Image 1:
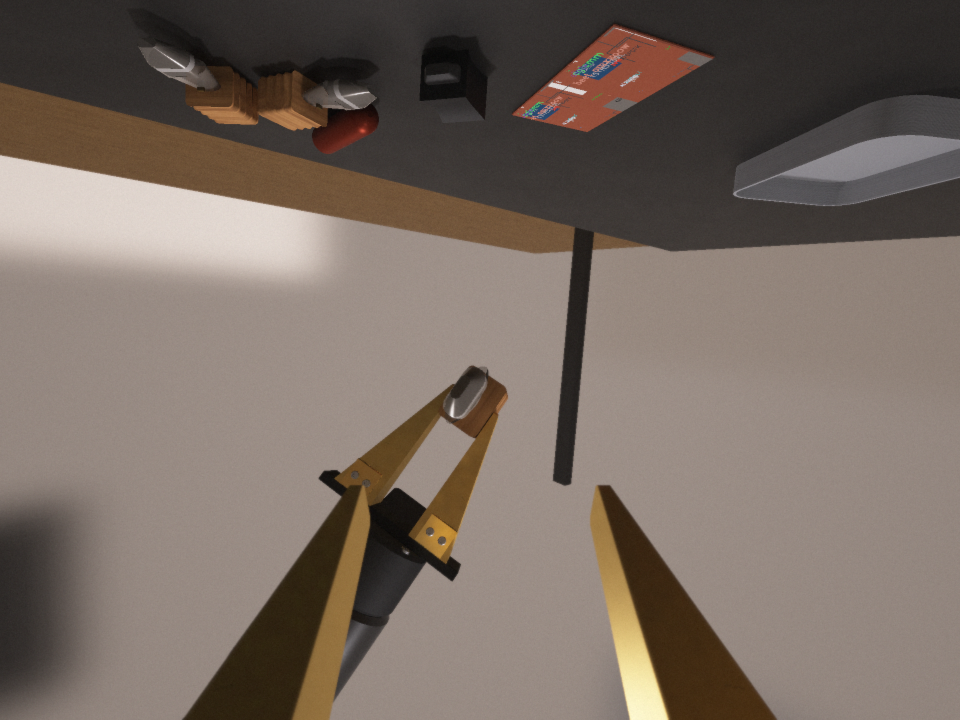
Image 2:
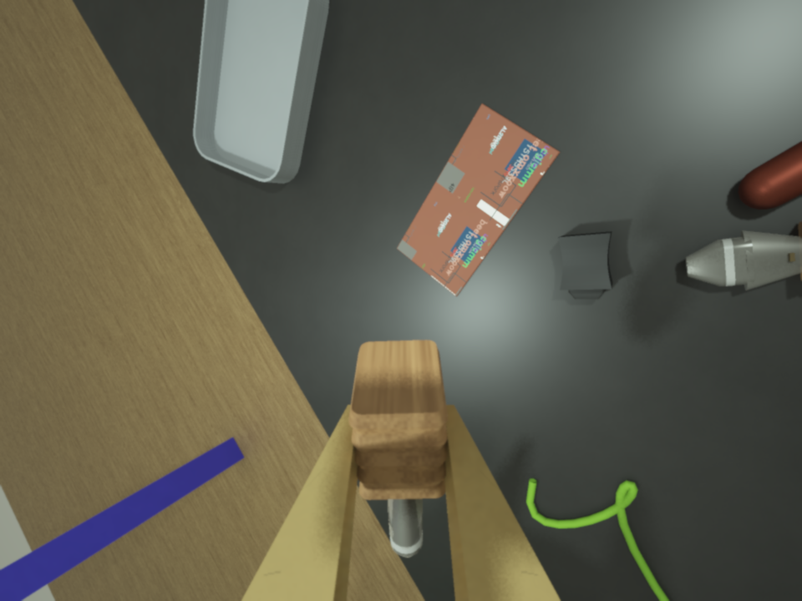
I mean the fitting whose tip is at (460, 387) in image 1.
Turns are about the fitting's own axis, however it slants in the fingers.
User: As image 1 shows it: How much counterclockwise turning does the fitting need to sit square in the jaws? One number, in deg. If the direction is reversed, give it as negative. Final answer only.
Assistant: 0
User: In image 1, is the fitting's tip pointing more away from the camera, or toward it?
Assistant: Toward
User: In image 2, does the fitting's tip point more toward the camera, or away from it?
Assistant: Away
